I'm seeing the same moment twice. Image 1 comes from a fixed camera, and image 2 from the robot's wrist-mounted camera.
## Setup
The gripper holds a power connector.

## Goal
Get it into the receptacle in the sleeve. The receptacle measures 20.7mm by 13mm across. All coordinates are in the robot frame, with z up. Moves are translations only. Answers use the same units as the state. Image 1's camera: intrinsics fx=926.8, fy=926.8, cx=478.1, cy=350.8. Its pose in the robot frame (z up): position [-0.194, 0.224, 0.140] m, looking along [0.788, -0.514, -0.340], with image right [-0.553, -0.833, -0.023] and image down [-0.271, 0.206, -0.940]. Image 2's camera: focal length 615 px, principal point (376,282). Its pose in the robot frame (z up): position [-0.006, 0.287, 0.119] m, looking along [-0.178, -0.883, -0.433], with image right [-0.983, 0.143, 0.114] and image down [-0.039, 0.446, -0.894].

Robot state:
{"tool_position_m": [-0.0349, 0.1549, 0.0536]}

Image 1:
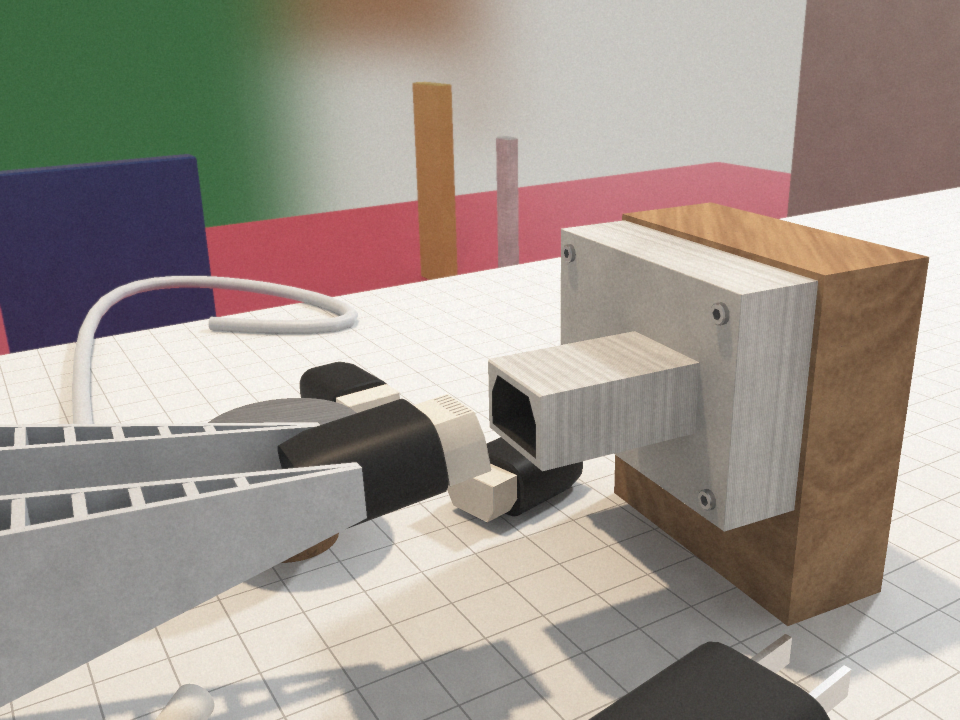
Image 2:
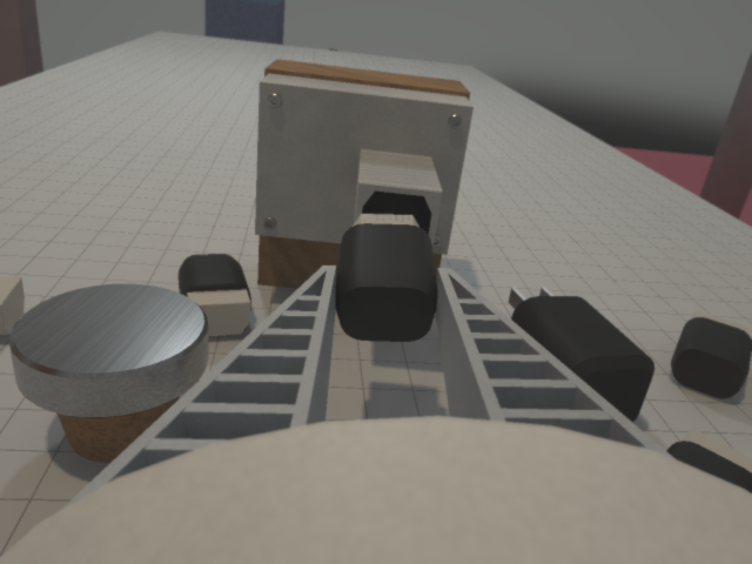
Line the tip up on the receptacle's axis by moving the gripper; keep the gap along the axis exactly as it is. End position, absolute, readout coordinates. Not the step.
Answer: [-0.0379, 0.1553, 0.0564]
